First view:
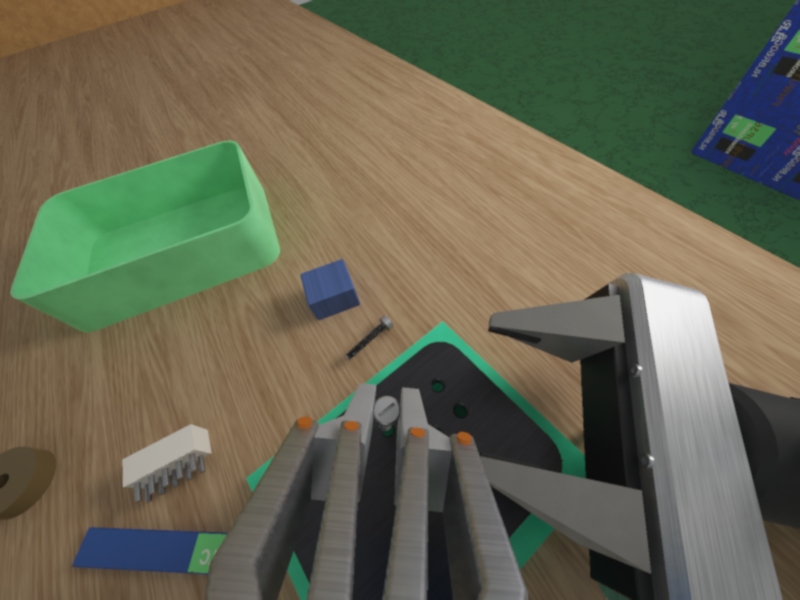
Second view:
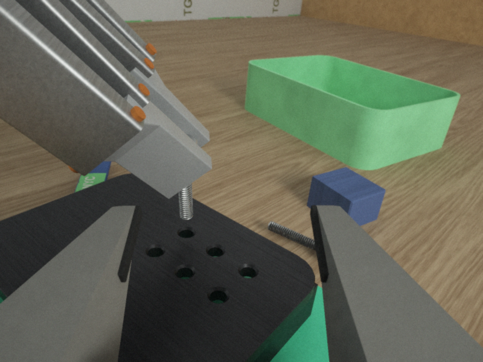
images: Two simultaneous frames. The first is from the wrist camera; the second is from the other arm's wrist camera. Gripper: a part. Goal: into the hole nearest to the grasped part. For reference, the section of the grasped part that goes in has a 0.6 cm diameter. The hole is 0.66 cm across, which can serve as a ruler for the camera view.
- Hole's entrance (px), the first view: x=387, y=429
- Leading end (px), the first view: x=385, y=425
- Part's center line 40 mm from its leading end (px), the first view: x=386, y=410
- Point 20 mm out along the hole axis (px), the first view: x=381, y=420
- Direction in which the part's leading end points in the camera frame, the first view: [-0.06, 0.49, 0.87]
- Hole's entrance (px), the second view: x=186, y=232
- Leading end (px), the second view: x=186, y=215
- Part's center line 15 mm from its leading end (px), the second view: x=185, y=190
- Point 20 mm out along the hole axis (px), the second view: x=186, y=195
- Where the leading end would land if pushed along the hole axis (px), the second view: x=186, y=232
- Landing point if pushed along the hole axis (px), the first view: x=387, y=429

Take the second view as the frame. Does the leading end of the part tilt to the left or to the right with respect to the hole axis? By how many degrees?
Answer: Right, 2°

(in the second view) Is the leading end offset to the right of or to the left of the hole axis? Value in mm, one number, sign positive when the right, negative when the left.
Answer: 0.0

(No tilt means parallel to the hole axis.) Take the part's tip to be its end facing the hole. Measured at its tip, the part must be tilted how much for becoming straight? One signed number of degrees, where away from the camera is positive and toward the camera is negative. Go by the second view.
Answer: -9°

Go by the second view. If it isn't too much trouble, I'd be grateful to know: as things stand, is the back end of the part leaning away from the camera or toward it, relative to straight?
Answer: Toward

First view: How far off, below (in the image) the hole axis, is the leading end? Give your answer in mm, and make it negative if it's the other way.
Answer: 0.0

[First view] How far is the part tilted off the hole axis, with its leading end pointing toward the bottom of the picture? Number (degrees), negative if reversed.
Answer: -3
